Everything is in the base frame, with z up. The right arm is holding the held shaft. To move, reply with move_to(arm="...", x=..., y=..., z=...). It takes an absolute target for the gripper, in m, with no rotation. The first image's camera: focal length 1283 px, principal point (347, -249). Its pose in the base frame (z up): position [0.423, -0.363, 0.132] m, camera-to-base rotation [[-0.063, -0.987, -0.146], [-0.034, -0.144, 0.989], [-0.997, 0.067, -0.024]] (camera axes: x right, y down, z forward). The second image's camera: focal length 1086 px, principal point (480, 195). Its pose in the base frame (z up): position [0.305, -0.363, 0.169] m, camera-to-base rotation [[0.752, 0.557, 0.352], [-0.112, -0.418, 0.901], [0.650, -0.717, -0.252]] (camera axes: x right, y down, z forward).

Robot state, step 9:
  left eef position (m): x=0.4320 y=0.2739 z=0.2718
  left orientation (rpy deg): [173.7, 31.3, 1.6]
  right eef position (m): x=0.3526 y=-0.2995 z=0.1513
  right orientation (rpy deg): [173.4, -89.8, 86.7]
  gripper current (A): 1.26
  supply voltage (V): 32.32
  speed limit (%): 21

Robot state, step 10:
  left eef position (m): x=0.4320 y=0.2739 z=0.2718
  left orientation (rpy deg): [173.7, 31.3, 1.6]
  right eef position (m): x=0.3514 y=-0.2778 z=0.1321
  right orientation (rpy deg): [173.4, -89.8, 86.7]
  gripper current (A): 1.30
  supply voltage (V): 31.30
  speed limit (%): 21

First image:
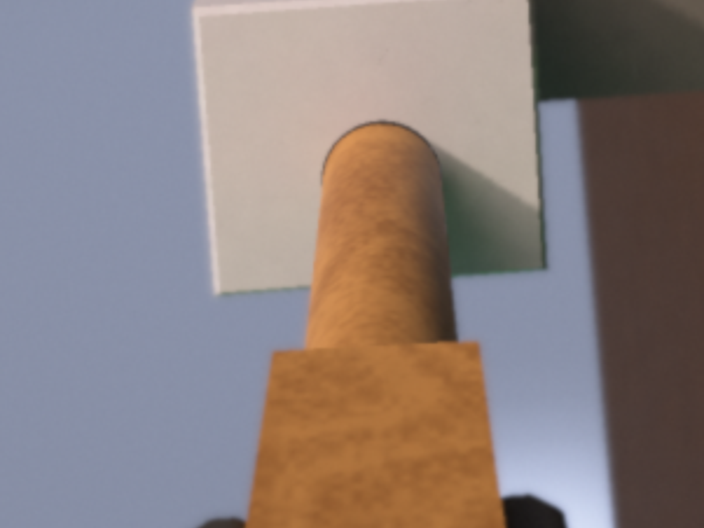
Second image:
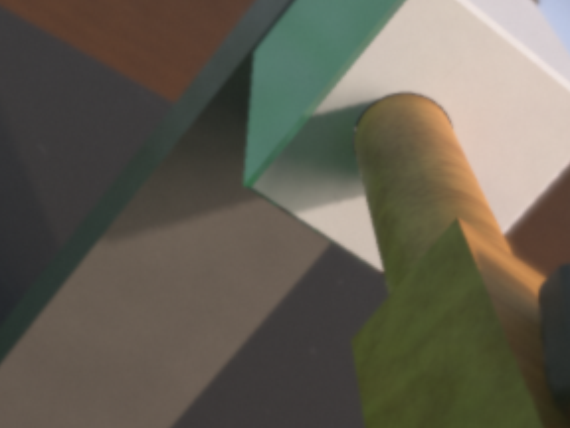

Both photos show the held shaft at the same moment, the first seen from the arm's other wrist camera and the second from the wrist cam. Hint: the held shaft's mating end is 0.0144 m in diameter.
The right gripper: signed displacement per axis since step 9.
x=-0.0012 y=0.0217 z=-0.0192

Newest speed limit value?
21%

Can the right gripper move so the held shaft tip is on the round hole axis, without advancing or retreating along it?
move_to(arm="right", x=0.3514, y=-0.2778, z=0.1321)
